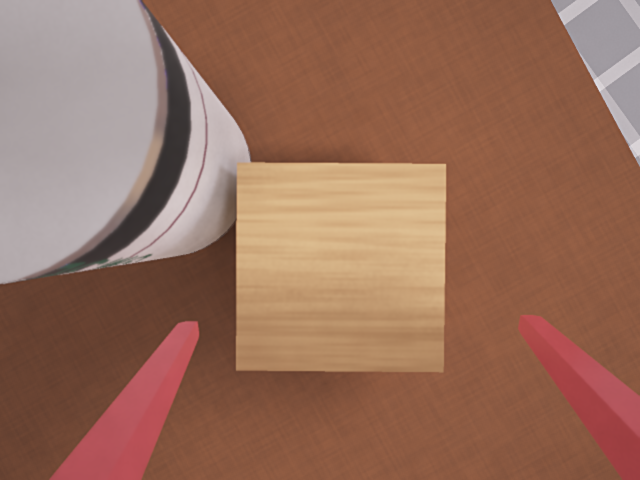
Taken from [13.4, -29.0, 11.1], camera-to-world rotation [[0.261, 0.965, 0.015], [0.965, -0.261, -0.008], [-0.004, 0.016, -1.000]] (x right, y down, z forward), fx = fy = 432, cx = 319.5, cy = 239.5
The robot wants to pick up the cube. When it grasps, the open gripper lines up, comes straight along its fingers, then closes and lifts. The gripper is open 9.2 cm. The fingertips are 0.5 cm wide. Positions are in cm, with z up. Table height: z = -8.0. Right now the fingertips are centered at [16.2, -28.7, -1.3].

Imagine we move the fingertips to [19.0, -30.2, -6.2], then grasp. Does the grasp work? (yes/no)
no

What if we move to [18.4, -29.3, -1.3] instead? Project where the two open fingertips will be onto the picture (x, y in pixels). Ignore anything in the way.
[196, 408] and [516, 402]

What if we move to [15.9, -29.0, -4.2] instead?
[210, 304] and [470, 299]
